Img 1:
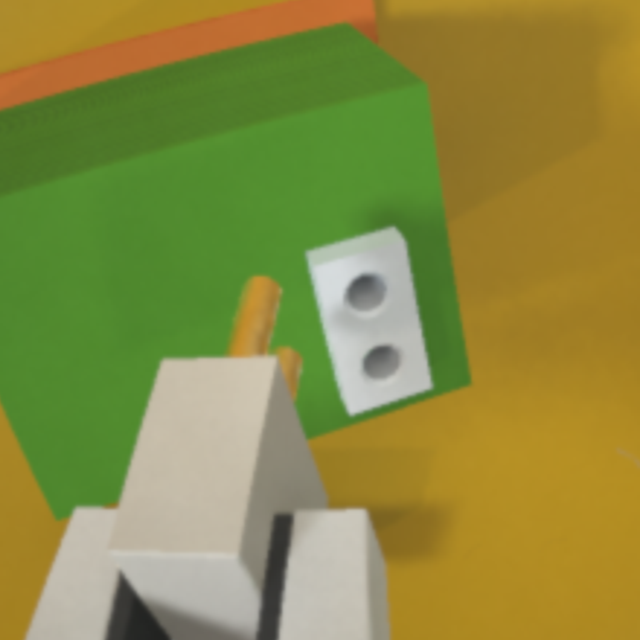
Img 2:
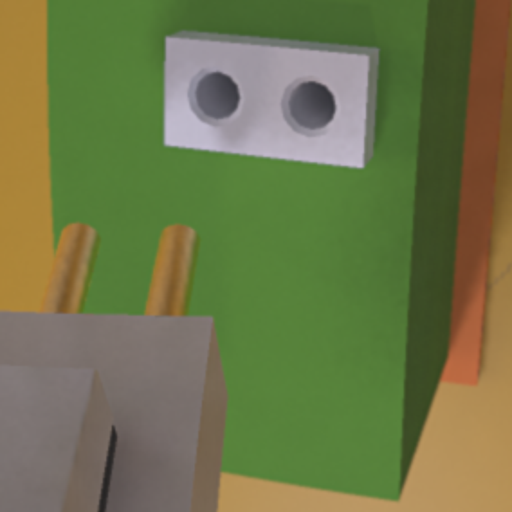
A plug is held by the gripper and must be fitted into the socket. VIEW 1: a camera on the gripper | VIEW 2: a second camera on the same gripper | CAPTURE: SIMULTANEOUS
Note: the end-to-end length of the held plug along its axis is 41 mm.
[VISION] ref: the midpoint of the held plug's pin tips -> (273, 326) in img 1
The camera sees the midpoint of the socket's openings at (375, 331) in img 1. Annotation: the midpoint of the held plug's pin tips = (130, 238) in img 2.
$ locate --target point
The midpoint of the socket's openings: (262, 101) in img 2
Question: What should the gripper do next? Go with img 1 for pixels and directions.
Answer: Swing the plug's tail end 26 degrees right and 8 degrees towards the camera, pivoting on its tip. Shift the plug 12 mm right and 15 mm away from the camera. Then push it straight in.
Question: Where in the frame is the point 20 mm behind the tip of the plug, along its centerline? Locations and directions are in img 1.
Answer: (245, 453)
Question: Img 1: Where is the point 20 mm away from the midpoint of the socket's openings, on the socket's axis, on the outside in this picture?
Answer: (420, 403)
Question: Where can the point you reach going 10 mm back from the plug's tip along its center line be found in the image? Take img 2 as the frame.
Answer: (115, 303)
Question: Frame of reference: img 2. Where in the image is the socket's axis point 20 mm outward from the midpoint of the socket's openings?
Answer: (199, 143)
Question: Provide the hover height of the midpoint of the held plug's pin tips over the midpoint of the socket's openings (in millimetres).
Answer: 12
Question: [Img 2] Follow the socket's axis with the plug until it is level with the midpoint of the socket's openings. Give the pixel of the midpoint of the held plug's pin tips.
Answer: (169, 208)
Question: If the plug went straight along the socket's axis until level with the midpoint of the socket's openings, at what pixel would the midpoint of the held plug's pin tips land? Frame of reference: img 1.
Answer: (258, 286)
